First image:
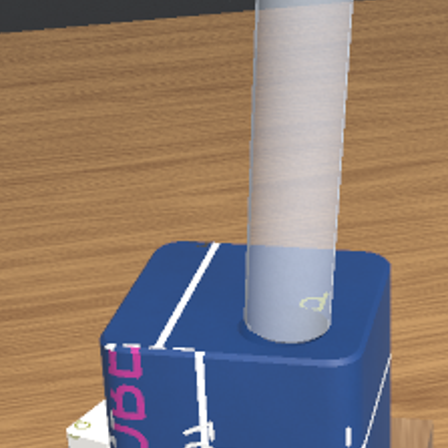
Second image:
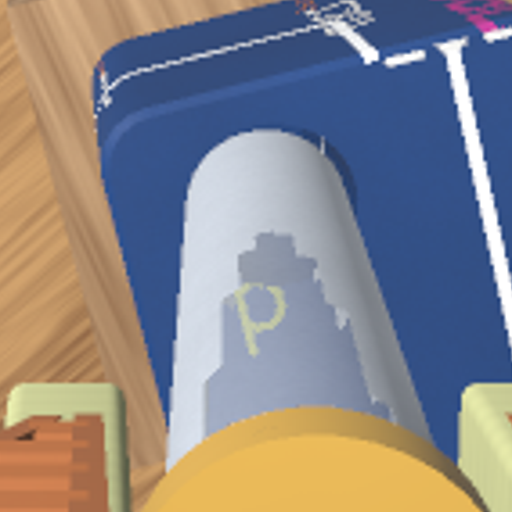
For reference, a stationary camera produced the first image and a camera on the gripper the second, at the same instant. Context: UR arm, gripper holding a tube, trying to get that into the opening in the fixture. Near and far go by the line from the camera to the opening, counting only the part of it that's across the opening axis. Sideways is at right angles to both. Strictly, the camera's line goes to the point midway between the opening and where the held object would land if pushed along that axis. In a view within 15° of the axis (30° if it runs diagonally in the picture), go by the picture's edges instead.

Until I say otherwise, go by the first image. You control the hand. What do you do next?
Tilt the tube's back end 4° left and 4° to the far side, pivoting on its tip. Shift the tube 1.0 mm left and 0.7 mm to the far side. Then slide it straight in.
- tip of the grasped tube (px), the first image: [287, 323]
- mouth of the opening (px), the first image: [283, 325]
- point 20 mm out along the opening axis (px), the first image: [280, 252]
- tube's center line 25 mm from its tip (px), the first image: [292, 233]
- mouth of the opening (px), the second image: [274, 205]
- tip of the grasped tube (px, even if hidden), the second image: [266, 206]
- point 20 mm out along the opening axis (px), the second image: [295, 248]
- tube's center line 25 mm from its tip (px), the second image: [272, 255]
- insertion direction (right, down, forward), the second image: [-0.02, -0.16, 0.99]
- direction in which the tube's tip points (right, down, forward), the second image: [0.08, -0.13, 0.99]
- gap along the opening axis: 1.1 mm
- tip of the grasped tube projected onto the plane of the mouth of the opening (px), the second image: [265, 204]
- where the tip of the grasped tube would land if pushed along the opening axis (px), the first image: [287, 327]

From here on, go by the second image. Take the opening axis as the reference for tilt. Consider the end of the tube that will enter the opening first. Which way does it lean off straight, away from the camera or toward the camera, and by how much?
Away from the camera, 4°

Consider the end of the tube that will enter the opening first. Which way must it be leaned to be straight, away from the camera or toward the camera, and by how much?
Toward the camera, 4°
